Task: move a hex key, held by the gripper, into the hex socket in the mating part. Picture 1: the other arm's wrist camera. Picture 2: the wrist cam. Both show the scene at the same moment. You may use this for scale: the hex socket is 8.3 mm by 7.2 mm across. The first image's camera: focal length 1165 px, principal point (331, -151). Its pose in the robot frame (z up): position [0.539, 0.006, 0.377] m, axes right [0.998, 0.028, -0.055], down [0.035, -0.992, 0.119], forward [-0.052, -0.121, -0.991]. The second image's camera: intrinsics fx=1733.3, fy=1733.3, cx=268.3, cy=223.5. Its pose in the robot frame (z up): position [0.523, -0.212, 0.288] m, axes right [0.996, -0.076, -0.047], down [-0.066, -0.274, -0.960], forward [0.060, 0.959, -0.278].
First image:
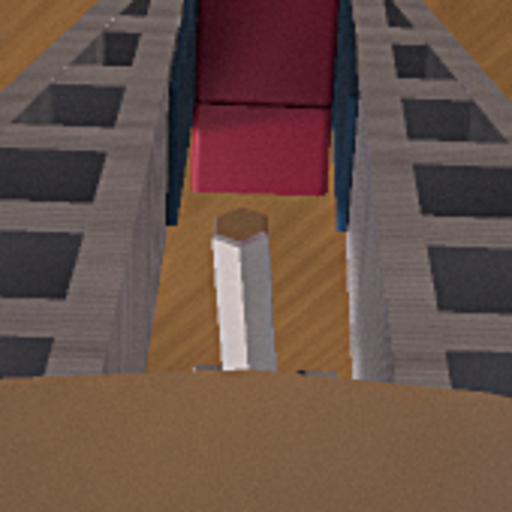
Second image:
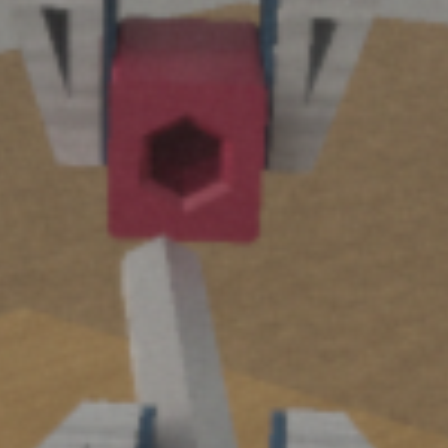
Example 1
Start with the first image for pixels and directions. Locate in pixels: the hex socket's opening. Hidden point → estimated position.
(260, 157)

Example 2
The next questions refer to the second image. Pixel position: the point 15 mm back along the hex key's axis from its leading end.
(174, 357)

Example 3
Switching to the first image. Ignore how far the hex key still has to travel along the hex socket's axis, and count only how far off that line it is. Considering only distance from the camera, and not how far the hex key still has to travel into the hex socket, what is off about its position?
It is too far from the camera

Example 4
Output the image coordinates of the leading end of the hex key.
(240, 224)

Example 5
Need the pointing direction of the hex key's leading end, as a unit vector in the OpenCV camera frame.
[-0.03, -0.94, -0.33]

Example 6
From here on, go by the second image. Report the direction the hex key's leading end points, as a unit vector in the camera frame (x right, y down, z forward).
[-0.13, -0.48, 0.87]

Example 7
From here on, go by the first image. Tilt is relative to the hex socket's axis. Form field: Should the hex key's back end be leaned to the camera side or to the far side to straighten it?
The back end should be leaned 6.3° to the camera side.

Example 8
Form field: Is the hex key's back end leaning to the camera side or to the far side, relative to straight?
The back end leans 6.3° to the far side.

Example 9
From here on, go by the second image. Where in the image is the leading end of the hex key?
(160, 270)

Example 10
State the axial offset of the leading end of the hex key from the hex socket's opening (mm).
12.4

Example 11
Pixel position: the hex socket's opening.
(185, 163)

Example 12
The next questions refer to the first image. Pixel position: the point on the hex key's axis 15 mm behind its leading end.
(247, 321)

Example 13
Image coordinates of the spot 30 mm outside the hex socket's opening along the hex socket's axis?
(249, 380)

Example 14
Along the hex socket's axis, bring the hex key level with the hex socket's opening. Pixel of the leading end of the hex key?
(244, 132)

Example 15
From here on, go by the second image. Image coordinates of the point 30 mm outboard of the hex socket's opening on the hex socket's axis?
(185, 288)

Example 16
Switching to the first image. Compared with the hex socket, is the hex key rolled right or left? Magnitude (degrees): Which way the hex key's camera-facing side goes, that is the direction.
0.0°

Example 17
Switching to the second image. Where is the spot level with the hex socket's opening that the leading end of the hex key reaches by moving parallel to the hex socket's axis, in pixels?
(162, 220)

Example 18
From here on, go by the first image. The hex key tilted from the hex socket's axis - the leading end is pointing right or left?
left

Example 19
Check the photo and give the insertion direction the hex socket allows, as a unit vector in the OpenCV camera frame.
[0.06, -0.97, -0.23]
